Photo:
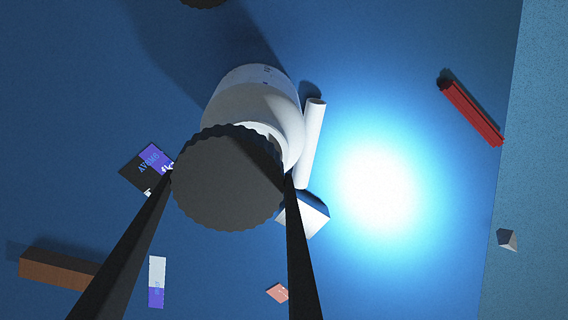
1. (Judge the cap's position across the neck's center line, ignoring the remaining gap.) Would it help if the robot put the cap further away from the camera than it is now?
Yes
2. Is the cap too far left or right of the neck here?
left
